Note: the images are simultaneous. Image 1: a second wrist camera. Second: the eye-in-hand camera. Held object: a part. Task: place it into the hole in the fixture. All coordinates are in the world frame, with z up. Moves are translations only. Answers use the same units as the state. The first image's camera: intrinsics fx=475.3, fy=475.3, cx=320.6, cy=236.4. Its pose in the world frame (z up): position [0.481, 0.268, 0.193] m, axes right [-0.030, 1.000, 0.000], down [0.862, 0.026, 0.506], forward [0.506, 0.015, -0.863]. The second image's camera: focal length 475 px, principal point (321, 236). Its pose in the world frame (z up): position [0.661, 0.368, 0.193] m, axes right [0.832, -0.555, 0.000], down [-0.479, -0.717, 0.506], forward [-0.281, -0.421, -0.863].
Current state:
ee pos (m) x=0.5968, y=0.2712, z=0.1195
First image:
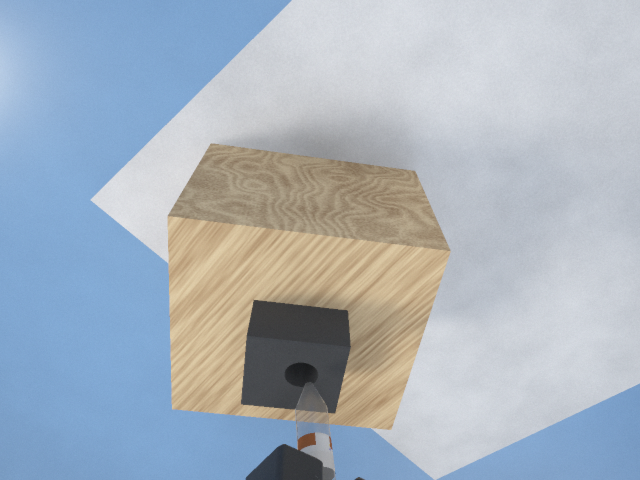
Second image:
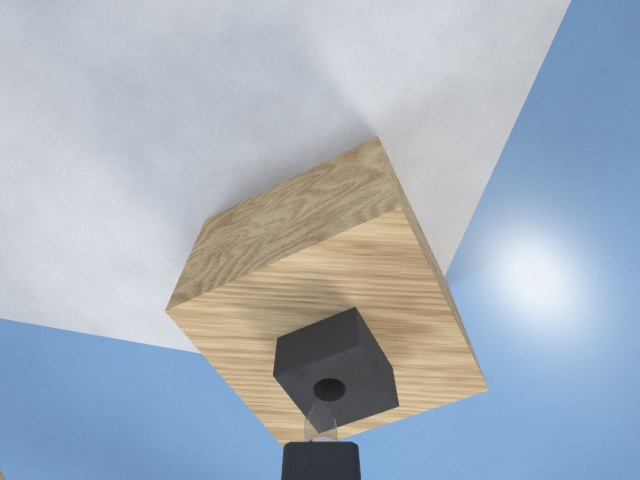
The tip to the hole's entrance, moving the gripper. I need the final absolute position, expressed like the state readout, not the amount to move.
x=0.5992, y=0.2686, z=0.1134
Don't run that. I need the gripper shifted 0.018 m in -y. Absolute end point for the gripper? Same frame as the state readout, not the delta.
x=0.5968, y=0.2532, z=0.1195
